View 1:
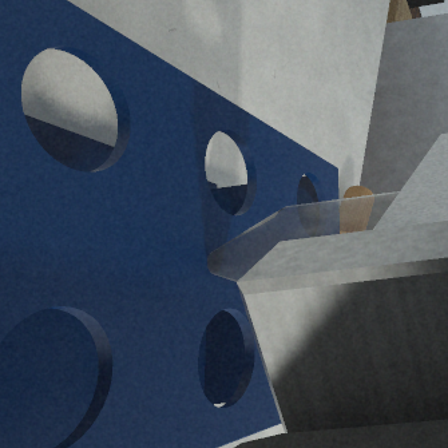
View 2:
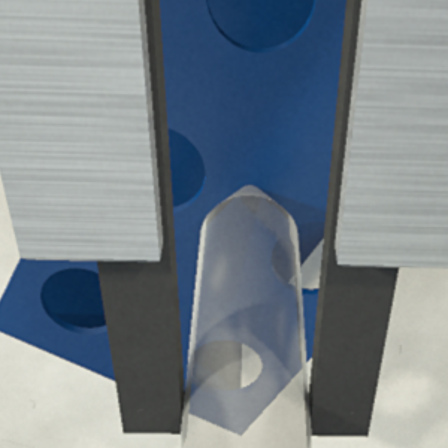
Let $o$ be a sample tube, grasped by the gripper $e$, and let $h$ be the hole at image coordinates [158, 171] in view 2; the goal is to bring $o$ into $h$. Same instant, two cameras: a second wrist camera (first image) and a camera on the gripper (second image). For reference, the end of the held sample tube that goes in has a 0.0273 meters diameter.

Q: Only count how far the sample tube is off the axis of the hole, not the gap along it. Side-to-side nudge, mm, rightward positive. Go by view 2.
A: -27.9 mm

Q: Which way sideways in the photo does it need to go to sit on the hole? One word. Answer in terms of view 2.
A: left

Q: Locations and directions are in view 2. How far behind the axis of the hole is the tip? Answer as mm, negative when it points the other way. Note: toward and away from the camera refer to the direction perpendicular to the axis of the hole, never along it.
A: 3.5

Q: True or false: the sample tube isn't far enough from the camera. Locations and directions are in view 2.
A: False
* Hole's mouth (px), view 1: (228, 356)
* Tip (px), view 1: (214, 262)
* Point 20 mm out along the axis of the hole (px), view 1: (293, 350)
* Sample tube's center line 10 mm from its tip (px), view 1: (246, 258)
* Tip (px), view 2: (250, 195)
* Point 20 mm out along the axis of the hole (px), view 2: (151, 206)
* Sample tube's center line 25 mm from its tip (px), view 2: (249, 240)
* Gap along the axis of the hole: 0.2 mm
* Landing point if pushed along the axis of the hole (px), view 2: (250, 195)
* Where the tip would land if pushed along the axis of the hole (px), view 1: (214, 262)
